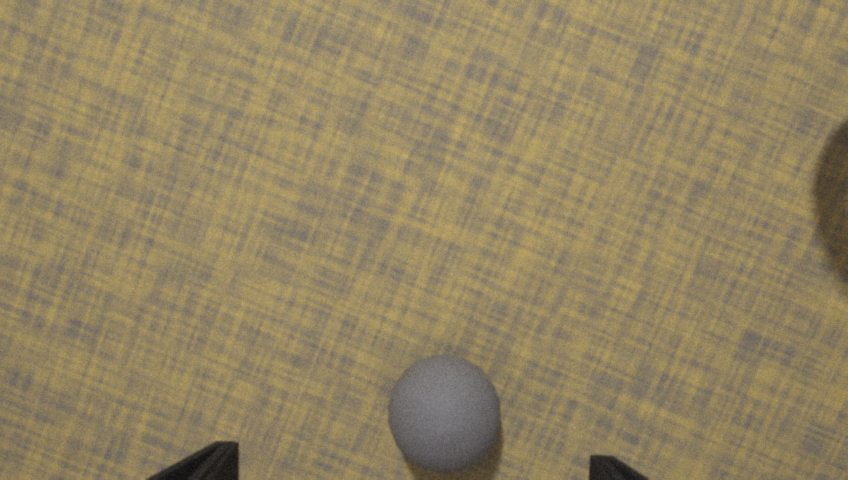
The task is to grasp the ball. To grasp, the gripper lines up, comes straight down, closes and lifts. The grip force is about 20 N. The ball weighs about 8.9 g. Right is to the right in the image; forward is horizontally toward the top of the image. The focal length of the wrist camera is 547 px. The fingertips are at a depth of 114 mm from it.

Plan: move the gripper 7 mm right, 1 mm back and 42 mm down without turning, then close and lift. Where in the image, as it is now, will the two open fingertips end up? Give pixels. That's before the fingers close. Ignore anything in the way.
(314, 395) and (570, 405)

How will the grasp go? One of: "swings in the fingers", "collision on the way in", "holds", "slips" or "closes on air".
holds

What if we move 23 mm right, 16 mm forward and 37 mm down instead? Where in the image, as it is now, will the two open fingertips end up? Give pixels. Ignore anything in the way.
(369, 339) and (634, 349)

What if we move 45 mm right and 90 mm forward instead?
(454, 19) and (825, 33)
